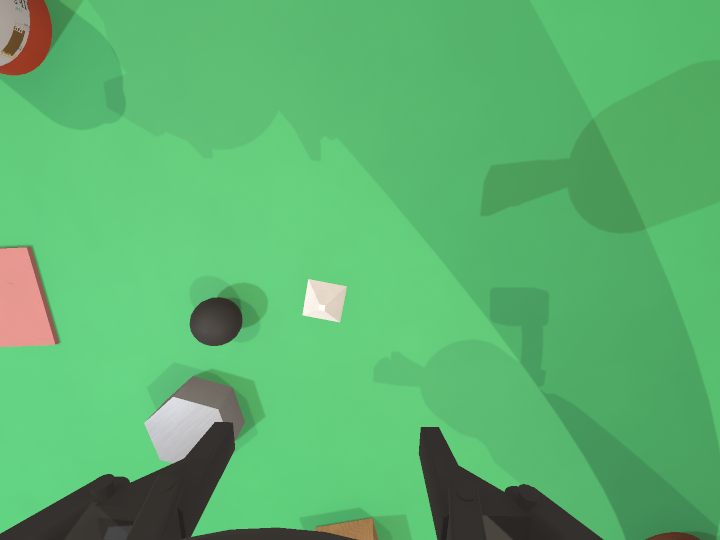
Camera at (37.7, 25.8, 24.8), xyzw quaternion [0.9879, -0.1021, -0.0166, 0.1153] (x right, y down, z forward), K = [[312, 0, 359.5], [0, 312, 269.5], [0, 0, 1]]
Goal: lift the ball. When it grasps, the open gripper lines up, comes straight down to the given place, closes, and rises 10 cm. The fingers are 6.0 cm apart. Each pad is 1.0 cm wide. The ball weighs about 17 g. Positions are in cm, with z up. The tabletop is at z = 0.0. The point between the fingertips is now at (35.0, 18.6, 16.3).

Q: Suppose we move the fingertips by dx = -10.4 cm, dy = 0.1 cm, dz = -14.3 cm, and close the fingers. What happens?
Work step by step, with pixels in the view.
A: Open fingertips: (180, 321) and (256, 322)
Their height above the table: 2.0 cm
Way in: clear.
The fingers overlap it by 1.8 cm from their tips.
Width at the pads: 3.7 cm
Once gripped, the pads press on it about 10° from head-on.
Weight: about 17 g
Center of mass: (217, 321), 0.0 cm horizontally from the middle of where it's gripped
The pads can hold that.
Answer: It's held firmly, and lifts cleanly.
